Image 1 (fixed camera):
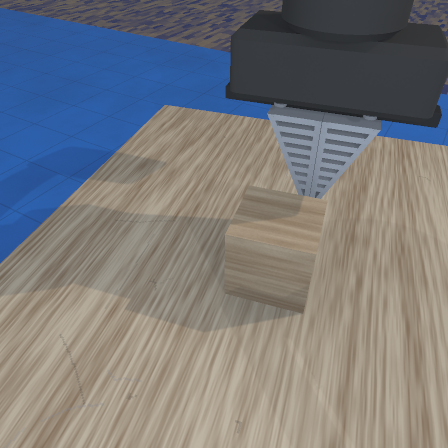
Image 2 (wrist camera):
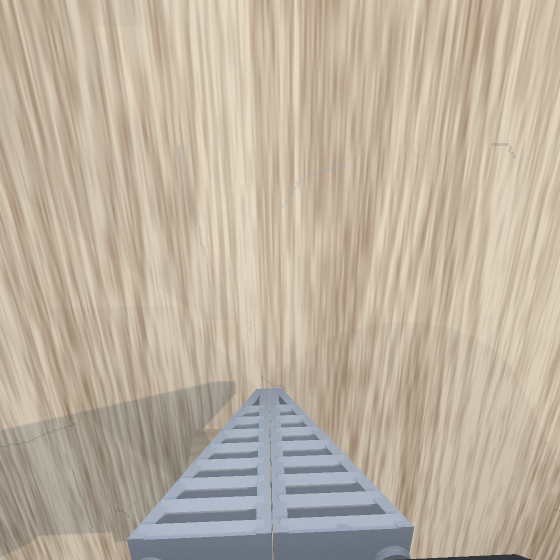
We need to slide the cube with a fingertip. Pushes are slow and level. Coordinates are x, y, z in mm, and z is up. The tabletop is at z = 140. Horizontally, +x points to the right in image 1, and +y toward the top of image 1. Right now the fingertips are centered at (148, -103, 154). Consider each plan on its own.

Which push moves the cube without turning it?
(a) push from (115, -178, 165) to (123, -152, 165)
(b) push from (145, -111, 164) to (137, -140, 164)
(a)

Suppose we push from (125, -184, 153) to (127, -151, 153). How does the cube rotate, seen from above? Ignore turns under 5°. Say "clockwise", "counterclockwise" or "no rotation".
no rotation

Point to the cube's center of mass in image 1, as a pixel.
(275, 247)

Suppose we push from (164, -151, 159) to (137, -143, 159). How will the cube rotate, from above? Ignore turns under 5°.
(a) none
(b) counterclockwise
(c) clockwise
a

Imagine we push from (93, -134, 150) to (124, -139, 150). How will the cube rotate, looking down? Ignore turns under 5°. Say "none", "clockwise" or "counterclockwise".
none

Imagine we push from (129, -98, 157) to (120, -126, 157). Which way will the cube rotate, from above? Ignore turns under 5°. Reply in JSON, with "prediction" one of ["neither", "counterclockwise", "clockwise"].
{"prediction": "counterclockwise"}

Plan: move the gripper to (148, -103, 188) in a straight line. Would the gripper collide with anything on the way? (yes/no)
no

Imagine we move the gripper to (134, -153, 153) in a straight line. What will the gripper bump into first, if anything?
The cube

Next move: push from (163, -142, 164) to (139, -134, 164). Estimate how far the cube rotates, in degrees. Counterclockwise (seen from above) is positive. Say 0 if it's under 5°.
12

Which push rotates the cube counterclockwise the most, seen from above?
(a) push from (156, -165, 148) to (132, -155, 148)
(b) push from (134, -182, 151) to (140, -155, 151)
(b)
